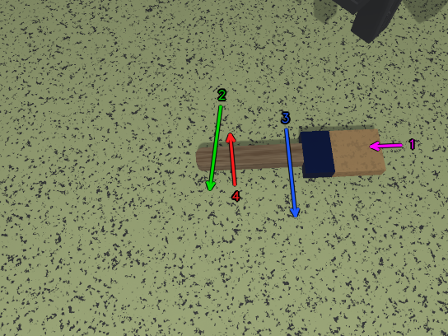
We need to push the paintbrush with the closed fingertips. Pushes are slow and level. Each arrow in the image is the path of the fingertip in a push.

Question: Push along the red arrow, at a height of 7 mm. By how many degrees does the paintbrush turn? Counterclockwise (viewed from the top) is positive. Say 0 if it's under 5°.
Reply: -24
